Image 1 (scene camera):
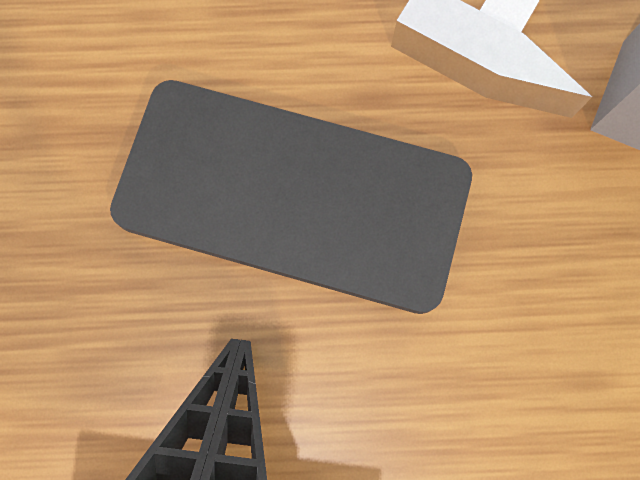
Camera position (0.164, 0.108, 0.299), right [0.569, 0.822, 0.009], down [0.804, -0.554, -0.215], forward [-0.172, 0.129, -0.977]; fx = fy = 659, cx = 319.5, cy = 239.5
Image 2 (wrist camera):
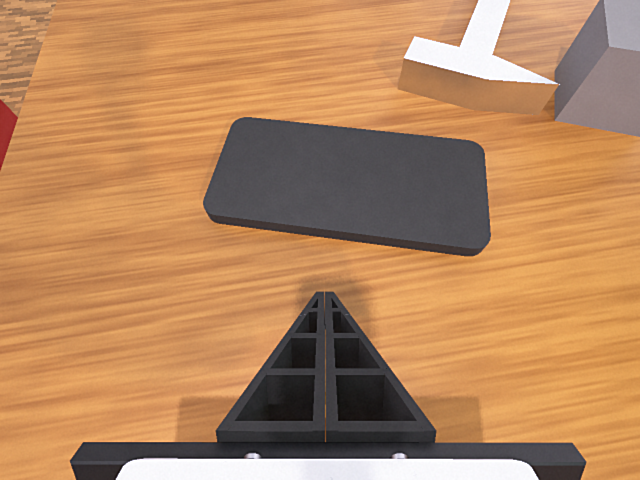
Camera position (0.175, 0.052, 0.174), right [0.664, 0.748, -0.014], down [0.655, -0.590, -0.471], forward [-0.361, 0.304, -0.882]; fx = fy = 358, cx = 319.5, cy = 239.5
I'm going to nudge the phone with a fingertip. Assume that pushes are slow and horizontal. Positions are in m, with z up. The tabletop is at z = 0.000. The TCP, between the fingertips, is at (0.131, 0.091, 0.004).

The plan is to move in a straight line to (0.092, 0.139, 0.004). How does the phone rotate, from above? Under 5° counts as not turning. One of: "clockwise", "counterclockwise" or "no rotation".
no rotation

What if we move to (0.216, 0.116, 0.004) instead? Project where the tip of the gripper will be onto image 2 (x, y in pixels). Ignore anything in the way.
(499, 401)
